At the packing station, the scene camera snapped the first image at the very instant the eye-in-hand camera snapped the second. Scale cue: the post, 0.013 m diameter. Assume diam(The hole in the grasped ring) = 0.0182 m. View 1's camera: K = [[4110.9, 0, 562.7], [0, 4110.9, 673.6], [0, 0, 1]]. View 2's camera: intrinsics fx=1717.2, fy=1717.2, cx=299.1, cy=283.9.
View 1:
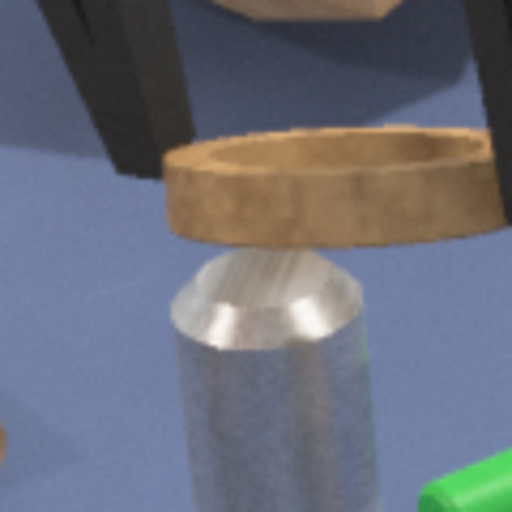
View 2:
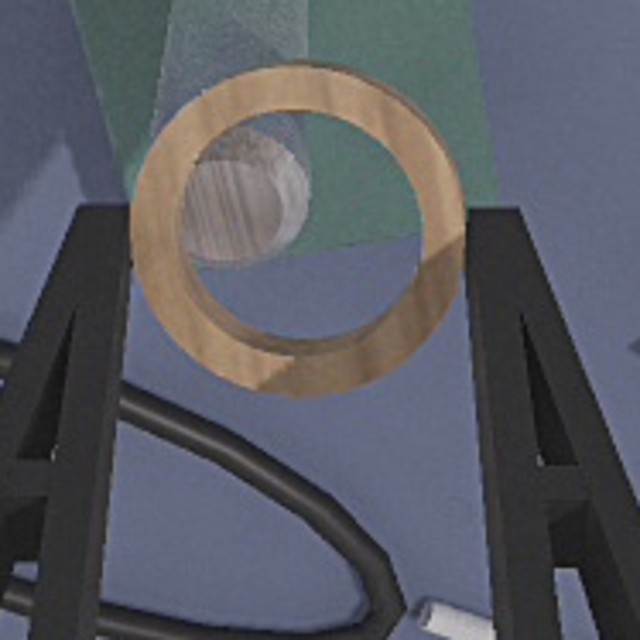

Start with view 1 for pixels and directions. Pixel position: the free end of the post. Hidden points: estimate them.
(264, 276)

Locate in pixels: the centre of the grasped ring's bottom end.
(350, 222)

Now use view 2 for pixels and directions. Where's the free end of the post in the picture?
(224, 211)

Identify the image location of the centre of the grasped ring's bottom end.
(302, 221)

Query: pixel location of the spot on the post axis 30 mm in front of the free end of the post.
(205, 456)

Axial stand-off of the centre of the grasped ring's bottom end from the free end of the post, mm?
4.1 mm

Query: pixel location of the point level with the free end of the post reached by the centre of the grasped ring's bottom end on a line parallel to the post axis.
(302, 193)

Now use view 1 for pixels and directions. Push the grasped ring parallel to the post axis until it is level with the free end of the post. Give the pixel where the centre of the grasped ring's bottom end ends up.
(355, 276)

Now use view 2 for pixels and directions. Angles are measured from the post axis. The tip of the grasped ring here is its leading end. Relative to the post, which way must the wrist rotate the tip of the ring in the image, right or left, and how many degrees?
Left, 7 degrees

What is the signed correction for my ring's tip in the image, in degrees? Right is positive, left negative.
-7°

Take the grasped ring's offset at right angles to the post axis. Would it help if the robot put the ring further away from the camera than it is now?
Yes

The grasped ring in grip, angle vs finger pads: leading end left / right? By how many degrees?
right, 6 deg

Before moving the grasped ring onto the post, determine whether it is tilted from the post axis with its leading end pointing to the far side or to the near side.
far side

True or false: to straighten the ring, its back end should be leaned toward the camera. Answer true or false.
false

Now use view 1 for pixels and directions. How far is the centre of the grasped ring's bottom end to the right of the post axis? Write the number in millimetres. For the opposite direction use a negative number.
6.1

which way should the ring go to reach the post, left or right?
left

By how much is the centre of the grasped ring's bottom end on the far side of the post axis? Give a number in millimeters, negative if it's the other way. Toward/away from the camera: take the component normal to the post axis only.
-1.2

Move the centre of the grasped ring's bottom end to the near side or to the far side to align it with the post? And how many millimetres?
far side, 1.2 mm

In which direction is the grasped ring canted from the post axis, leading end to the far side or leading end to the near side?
near side

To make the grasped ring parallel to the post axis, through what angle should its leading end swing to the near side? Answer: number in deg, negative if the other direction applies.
-19
